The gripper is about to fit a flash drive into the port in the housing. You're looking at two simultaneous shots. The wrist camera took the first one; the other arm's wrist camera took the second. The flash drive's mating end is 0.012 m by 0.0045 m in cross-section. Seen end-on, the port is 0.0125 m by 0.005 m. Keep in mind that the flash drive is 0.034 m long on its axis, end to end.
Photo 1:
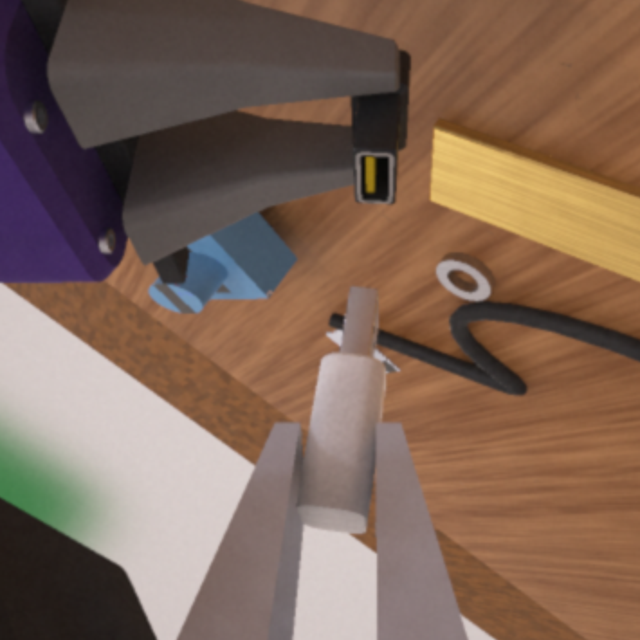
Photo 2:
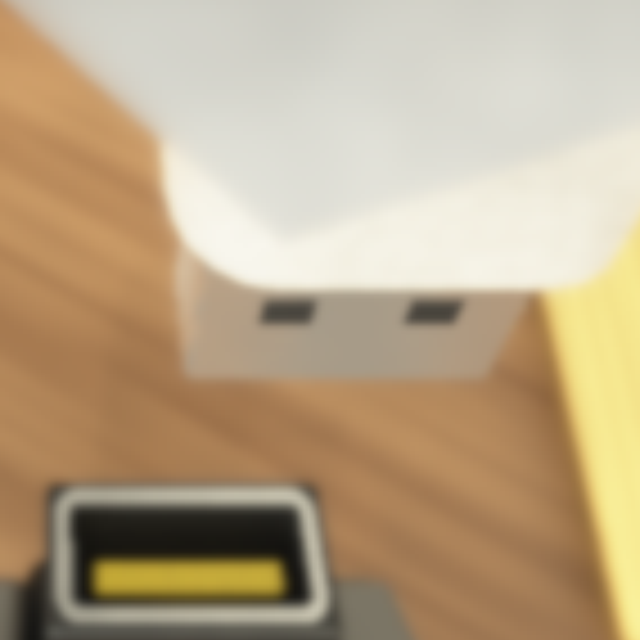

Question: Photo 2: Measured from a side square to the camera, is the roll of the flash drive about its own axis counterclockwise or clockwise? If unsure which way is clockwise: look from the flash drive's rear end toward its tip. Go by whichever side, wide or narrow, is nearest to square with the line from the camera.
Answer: counterclockwise

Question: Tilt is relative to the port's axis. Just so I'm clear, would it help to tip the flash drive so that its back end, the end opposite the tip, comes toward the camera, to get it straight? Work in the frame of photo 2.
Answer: No

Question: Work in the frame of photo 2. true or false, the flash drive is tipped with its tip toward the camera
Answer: false

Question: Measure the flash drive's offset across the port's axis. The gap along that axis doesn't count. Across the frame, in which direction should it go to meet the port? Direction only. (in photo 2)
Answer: left

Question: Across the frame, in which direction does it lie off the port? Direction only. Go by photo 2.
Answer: right
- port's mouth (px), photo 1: (374, 179)
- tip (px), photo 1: (365, 305)
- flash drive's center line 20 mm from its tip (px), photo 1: (347, 422)
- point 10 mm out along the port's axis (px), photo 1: (371, 225)
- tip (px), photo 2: (325, 324)
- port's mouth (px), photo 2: (188, 553)
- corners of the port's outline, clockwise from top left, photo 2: (68, 501), (299, 501), (316, 608), (69, 608)
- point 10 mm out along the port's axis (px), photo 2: (203, 465)
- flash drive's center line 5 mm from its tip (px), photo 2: (345, 262)
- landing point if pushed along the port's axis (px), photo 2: (264, 557)
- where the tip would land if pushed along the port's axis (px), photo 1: (373, 193)
